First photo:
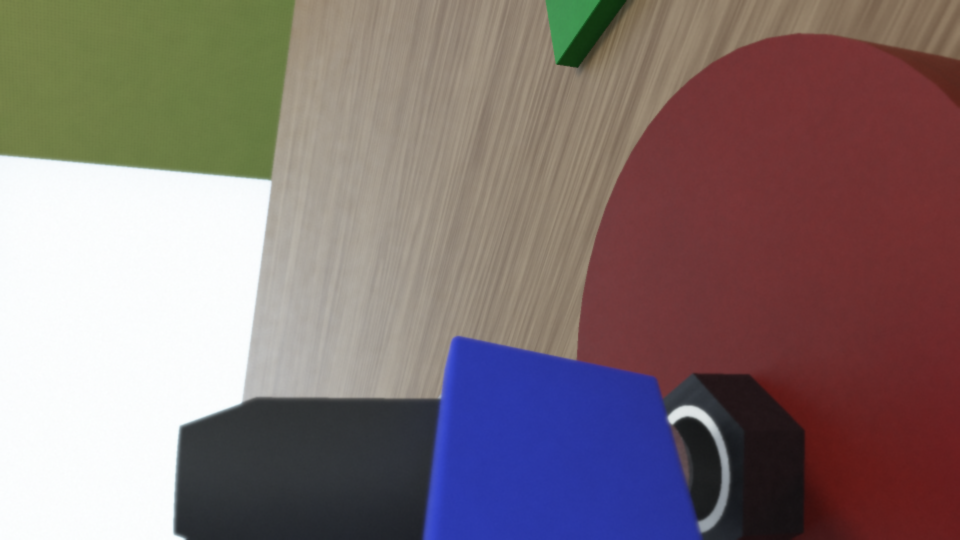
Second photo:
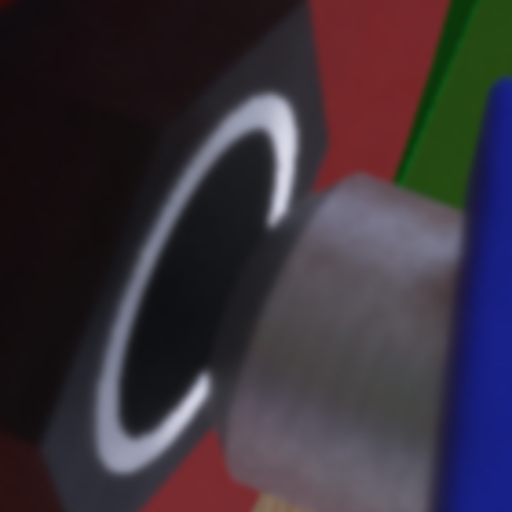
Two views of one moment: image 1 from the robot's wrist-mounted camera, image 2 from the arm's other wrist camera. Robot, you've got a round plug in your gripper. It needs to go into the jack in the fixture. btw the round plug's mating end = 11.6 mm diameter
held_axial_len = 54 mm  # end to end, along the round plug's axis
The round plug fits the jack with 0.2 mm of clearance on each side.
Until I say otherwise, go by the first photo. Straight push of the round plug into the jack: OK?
Yes. It's lined up and straight, so guide it straight in.
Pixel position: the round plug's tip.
(672, 468)
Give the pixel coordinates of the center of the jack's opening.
(690, 468)
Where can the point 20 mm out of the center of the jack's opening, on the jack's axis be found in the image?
(532, 472)
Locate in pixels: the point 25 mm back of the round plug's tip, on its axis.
(467, 472)
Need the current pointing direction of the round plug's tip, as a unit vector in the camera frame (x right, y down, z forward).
[0.94, 0.06, 0.34]
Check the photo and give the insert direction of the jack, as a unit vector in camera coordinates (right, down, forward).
[0.94, 0.06, 0.35]
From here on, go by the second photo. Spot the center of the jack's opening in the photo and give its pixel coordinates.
(199, 282)
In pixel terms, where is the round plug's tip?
(260, 308)
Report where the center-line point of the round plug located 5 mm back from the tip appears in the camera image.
(387, 361)
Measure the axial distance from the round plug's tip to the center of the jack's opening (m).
0.0024
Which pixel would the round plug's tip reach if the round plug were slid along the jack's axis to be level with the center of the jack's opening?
(200, 282)
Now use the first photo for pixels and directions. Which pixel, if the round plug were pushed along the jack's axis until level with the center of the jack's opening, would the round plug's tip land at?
(690, 467)
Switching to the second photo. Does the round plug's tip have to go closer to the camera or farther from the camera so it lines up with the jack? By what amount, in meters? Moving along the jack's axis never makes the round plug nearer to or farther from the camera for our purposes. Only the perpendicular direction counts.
0.0001 m closer
